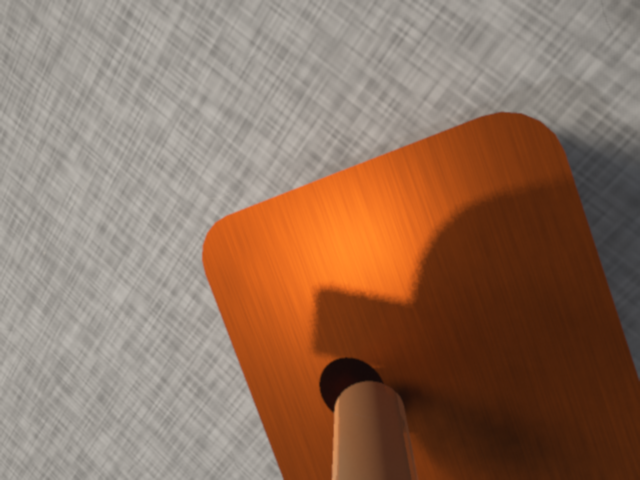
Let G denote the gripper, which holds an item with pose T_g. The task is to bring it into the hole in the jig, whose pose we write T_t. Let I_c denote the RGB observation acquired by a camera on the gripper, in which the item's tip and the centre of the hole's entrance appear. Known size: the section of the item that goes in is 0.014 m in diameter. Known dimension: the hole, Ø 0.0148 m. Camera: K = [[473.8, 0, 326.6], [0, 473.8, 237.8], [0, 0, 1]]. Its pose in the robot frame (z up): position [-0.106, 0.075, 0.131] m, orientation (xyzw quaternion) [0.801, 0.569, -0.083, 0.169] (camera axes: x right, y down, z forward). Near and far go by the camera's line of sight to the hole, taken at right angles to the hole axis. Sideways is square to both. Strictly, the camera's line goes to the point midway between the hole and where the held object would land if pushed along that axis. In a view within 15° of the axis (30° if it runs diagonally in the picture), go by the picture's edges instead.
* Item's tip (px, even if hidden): (369, 409)
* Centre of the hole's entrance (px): (351, 390)
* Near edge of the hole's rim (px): (366, 362)
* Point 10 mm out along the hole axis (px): (337, 414)
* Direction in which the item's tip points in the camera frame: [0.04, -0.25, 0.97]
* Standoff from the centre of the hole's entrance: 3.2 mm
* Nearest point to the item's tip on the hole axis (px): (347, 397)
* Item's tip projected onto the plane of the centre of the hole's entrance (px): (372, 401)

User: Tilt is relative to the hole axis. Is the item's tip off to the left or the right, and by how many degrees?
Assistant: The left, 16.9°

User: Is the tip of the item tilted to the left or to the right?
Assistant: The tip is tilted to the left.

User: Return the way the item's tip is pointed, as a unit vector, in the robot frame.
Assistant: [-0.17, -0.25, -0.96]

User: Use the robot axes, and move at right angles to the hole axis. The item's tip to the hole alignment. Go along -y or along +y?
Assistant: -y

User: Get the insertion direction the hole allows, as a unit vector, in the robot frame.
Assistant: [0.00, 0.00, -1.00]

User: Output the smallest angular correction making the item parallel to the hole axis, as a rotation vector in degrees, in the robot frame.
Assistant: [14, -10, 0]
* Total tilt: 17.2°
